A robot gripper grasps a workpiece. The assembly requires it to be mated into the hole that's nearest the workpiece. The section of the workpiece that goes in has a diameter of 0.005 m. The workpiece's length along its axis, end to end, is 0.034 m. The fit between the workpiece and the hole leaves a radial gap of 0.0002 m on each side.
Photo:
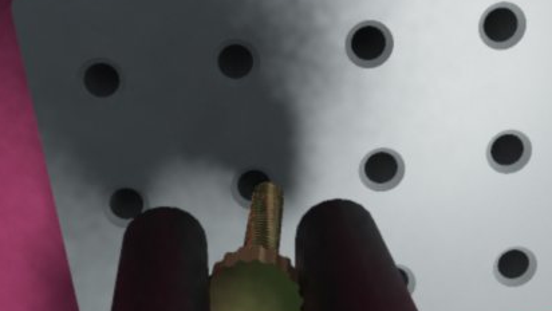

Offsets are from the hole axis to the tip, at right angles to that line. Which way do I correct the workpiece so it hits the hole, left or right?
left
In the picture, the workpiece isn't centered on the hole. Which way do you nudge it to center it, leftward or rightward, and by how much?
Leftward, 2.1 mm
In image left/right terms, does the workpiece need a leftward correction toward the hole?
Yes
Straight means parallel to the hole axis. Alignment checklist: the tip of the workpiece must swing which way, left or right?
left
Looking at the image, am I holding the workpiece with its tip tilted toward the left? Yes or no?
No
